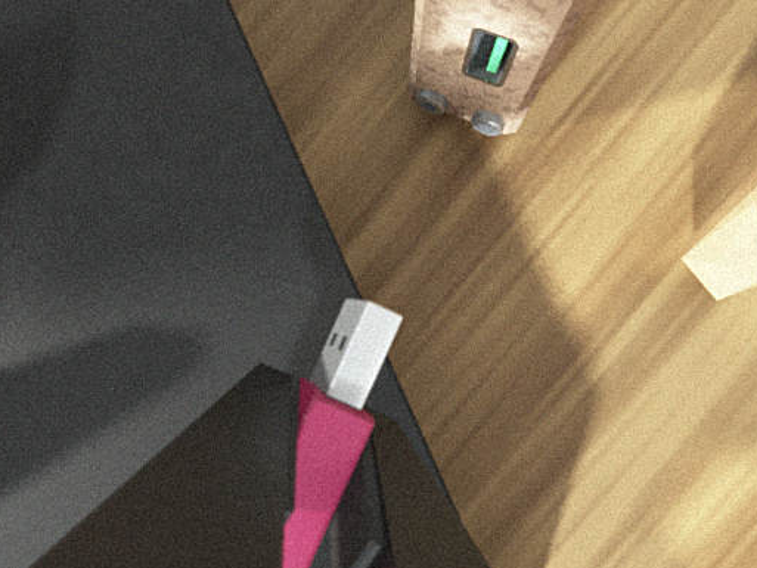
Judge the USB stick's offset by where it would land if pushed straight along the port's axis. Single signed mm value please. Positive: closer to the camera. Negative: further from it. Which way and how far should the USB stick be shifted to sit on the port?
-14.9
